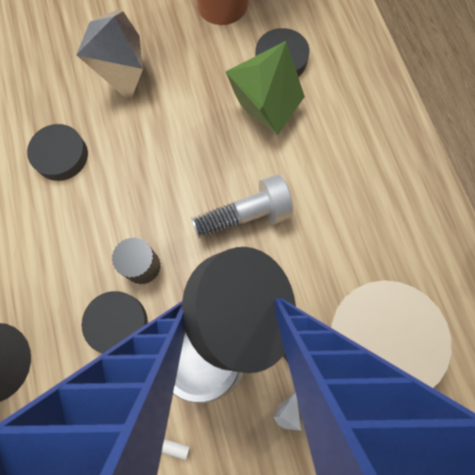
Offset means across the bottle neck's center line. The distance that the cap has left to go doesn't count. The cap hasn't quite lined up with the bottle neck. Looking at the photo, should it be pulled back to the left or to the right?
It should be pulled back to the left.
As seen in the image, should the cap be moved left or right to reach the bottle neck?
Left
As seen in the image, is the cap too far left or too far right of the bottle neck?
Too far right
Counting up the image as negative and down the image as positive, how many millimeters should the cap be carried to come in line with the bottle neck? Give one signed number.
+22 mm
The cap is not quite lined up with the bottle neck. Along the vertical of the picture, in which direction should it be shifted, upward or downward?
Downward
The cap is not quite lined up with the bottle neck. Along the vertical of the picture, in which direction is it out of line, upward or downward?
Upward
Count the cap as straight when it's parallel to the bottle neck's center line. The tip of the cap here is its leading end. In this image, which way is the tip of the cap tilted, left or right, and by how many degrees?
Left, 35 degrees
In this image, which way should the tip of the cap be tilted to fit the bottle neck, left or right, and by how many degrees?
Right, 35 degrees
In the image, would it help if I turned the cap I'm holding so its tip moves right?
Yes
